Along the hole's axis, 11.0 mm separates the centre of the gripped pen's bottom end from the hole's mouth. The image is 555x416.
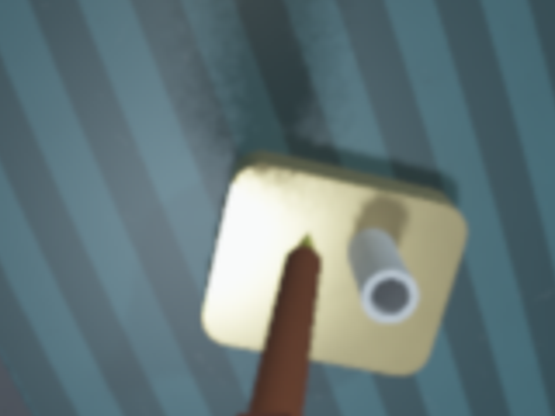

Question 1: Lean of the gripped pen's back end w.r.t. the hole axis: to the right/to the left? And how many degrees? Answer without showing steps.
9° left

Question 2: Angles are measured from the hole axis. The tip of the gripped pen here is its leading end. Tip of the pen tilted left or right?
Right

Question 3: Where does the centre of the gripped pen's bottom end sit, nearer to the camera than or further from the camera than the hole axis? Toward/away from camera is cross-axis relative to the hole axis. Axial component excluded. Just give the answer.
Nearer
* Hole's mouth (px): [390, 297]
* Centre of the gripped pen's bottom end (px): [308, 232]
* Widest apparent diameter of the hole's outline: 41 px
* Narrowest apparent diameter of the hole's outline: 38 px
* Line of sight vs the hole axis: 24°
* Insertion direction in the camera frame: [-0.15, -0.44, 0.88]
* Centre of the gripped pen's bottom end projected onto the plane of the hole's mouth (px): [305, 221]
